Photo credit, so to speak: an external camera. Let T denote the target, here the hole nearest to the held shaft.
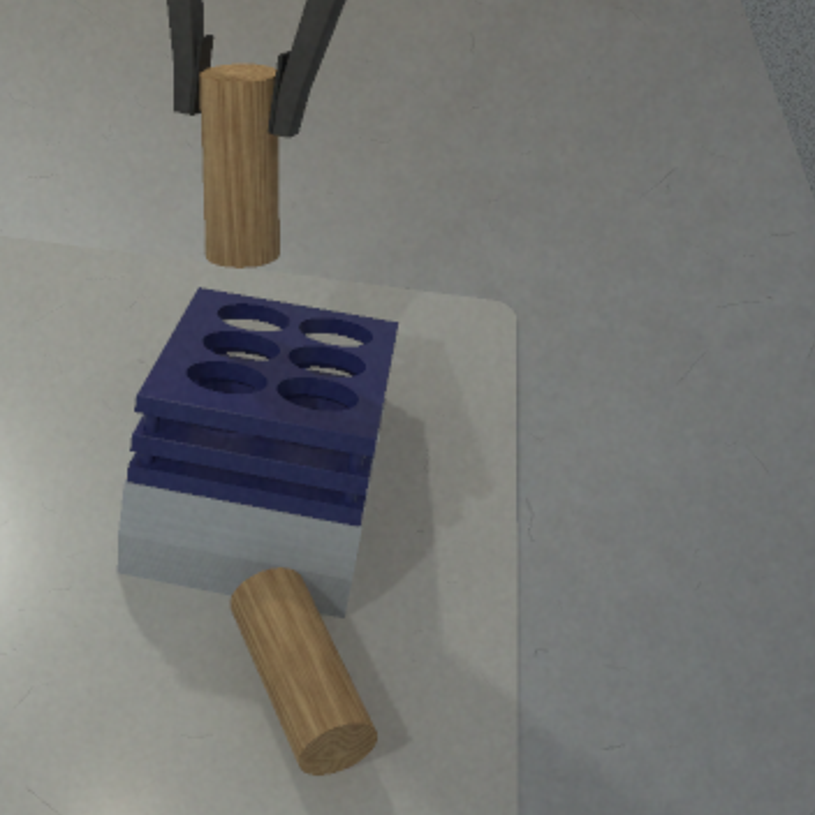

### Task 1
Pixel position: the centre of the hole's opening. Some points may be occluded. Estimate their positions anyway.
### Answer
(241, 345)
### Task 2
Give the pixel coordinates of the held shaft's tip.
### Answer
(242, 255)
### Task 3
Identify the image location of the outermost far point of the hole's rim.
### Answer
(243, 331)
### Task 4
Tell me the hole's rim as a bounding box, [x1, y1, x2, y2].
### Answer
[202, 331, 279, 361]
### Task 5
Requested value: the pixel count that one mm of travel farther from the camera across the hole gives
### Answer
1.0
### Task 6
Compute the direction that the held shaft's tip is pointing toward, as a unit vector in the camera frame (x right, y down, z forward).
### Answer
[0.04, 0.89, 0.46]
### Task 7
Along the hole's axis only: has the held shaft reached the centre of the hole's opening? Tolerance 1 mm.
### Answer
No
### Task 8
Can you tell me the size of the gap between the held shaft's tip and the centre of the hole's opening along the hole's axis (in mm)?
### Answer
32
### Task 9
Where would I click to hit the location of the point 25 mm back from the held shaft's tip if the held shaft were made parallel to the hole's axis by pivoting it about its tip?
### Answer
(251, 188)
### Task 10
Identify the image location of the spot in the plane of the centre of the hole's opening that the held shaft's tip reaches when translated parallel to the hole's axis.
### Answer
(231, 336)
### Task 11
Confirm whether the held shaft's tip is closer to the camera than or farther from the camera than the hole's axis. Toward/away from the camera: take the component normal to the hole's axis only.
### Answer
Farther
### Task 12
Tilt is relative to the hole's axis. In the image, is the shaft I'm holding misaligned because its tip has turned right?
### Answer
Yes
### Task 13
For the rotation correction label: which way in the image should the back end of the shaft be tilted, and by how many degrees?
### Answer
Right, 9°
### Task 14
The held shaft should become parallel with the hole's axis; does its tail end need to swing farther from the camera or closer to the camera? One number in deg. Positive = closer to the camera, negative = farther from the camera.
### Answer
-2
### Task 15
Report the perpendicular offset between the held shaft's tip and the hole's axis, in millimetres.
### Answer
9
